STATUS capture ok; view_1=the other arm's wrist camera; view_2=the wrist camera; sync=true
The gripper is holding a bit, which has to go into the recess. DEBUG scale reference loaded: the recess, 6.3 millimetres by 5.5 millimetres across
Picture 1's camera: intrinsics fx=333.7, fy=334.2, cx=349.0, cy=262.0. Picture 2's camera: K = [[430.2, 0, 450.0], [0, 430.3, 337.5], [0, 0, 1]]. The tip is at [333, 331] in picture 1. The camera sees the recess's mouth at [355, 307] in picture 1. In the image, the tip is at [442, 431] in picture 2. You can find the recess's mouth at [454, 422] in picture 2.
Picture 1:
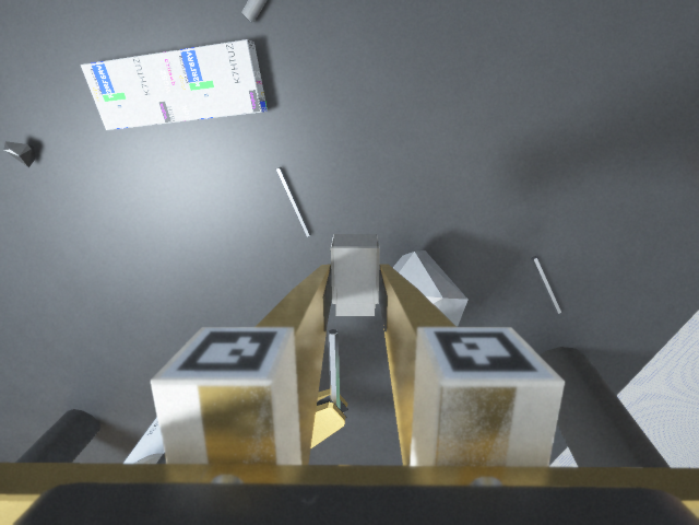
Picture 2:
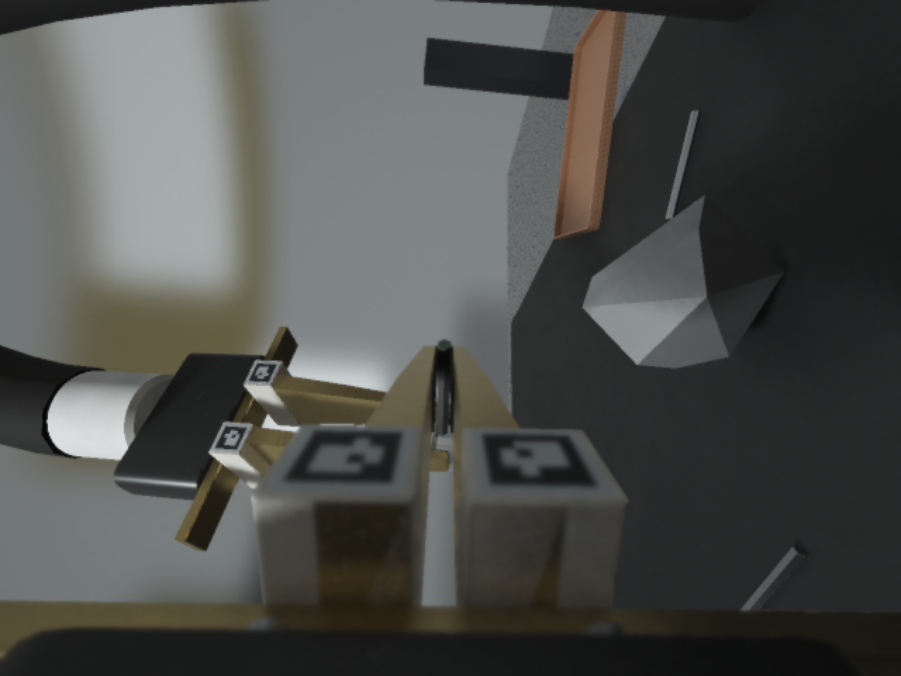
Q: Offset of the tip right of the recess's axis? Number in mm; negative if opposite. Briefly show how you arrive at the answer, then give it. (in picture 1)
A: Tip at [333, 331], recess at [355, 307]
Gap along the axis ≈ 11.5 mm
Pushed straight in, it lands at [332, 311]
Its miss has a component of 23.0 px left
Scale that way ≈ 1.99 px/mm
Offset = 23.0 / 1.99 = 11.6 mm
So: -11.6
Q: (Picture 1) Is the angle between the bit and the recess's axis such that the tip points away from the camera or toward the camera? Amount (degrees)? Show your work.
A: Tip at [333, 331]
30 mm back along its center line: [334, 378]
If it were straight, that would be at [334, 379]
The difference has a component of 1.1 px away from the camera
At about 1.26 px/mm, that's 1.1 / 1.26 = 0.9 mm
Its tail end leans asin(0.9 / 30) = 2° that way, so its tip points toward the camera
So: Toward, 2°
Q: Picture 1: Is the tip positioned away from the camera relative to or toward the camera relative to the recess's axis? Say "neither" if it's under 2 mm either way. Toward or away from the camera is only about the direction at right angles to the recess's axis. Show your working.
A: Picture 1: tip at [333, 331], recess at [355, 307]
Picture 2: tip at [442, 431], recess at [454, 422]
Let g be the gap along the axis, d the offset away from picture 1's camera, and s the offset to the right in picture 1
s ≈ -11.5 mm
In picture 1 it looks 12.1 mm out along the axis: 0.88 g - 0.48 d - 0.02 s = 12.1
In picture 2 it looks -5.4 mm across the axis (right is positive): 0.99 d + 0.15 s = -5.4
Solving: g = 11.5 mm, d = -3.7 mm
So: Toward
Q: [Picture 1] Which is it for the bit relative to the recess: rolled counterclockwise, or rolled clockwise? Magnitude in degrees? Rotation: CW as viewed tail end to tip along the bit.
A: Hard to tell from this view: probably between 4° clockwise and 27° counterclockwise. A closer look or another angle would help.
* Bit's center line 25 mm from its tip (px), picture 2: [443, 403]
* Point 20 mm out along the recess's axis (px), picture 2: [454, 401]
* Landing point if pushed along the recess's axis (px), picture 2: [442, 442]
